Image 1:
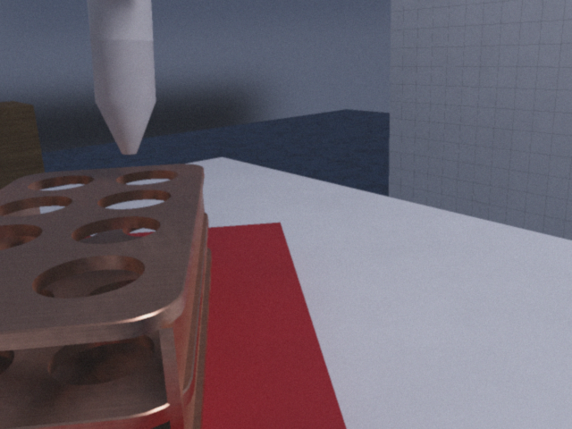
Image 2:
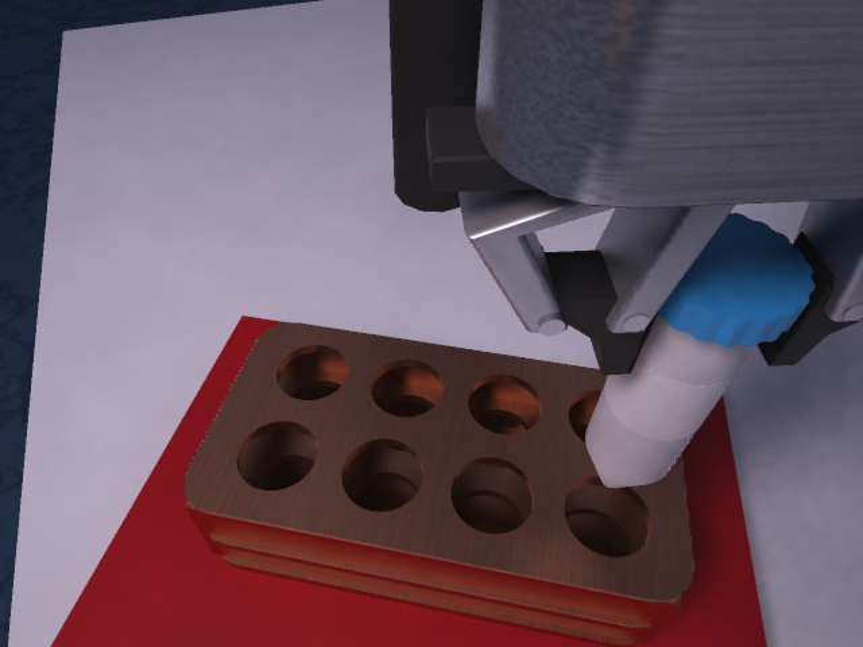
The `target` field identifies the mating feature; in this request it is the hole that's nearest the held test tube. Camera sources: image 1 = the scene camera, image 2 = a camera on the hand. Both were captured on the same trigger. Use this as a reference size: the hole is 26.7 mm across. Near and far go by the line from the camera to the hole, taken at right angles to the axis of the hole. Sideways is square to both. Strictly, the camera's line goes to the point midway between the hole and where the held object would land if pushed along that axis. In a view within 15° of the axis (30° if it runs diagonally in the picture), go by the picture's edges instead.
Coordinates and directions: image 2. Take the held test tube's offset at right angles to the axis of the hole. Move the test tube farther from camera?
No
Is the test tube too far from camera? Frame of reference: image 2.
Yes
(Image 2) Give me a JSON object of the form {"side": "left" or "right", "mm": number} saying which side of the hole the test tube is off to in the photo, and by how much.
{"side": "left", "mm": 3.6}
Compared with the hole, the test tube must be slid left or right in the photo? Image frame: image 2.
Right
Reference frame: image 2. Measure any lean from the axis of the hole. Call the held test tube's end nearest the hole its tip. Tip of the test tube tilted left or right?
Left
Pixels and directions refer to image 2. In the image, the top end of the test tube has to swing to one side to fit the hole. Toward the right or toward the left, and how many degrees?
Toward the left, 2°
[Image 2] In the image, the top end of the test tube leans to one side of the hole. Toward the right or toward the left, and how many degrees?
Toward the right, 2°
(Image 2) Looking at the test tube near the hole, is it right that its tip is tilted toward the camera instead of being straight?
No
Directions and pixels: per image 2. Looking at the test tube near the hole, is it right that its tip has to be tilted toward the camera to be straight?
Yes
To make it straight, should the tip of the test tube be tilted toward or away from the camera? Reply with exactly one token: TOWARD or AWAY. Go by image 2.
TOWARD
